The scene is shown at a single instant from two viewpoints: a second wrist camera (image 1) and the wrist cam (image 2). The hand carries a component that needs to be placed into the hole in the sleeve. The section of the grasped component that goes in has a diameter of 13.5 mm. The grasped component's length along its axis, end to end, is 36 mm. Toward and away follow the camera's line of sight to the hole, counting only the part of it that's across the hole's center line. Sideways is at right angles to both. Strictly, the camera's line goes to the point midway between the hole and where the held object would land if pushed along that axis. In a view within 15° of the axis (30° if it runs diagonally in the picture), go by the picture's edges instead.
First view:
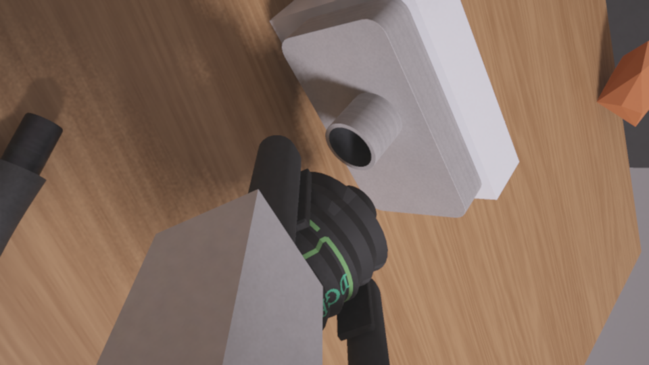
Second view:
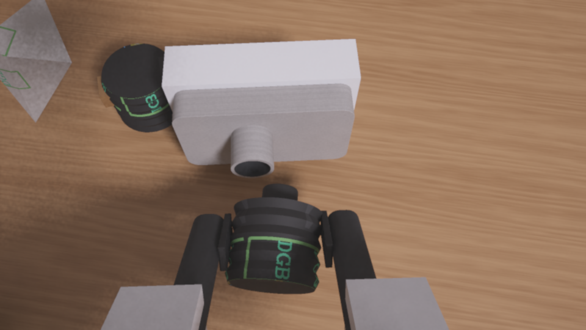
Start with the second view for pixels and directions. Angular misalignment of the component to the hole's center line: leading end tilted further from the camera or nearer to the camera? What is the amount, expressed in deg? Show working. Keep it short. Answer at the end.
Leading end at (280,189)
30 mm back along its center line: (272,269)
If it were straight, that would be at (284,268)
The difference has a component of 1.2 px further from the camera
At about 0.7 px/mm, that's 1.2 / 0.7 = 1.7 mm
Its tail end leans asin(1.7 / 30) = 3° that way, so its leading end points nearer to the camera
=> Nearer, 3°
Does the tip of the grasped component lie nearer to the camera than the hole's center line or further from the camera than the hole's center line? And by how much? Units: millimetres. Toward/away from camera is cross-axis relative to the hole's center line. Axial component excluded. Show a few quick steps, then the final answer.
The second view: leading end at (280,189), hole at (252,169)
The first view: leading end at (358,204), hole at (349,147)
Let g be the gap along the axis, d the offset away from the second view's camera, and s the offset to the right in the second view
s ≈ 10.7 mm
In the second view it looks 8.0 mm out along the axis: 0.9 g + 0.44 d - 0.01 s = 8.0
In the first view it looks 12.2 mm across the axis (right is positive): -0.57 d + 0.82 s = 12.2
Solving: g = 11.9 mm, d = -6.0 mm
=> Nearer, 6.0 mm
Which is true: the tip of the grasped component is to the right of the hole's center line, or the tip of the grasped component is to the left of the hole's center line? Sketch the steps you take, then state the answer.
Leading end at (280,189), hole at (252,169)
Gap along the axis ≈ 11.9 mm
Pushed straight in, it lands at (279,161)
Its miss has a component of 27.1 px to the right
Scale that way ≈ 2.54 px/mm
Offset = 27.1 / 2.54 = 10.7 mm
=> Right
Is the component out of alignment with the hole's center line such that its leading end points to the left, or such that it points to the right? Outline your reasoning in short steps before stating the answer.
Leading end at (280,189)
30 mm back along its center line: (272,269)
If it were straight, that would be at (284,268)
The difference has a component of 11.1 px to the left
At about 2.84 px/mm, that's 11.1 / 2.84 = 3.9 mm
Its tail end leans asin(3.9 / 30) = 7° that way, so its leading end points to the right
=> Right
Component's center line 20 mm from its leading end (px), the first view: (310,248)
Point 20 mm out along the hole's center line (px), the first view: (310,193)
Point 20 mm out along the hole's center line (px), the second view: (253,216)
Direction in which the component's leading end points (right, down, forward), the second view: [0.08, -0.92, 0.39]
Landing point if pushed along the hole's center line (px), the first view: (379,176)
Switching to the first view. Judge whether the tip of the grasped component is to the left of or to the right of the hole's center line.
Right
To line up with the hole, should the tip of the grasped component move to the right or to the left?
Left
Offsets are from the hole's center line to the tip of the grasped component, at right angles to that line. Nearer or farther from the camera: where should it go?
nearer
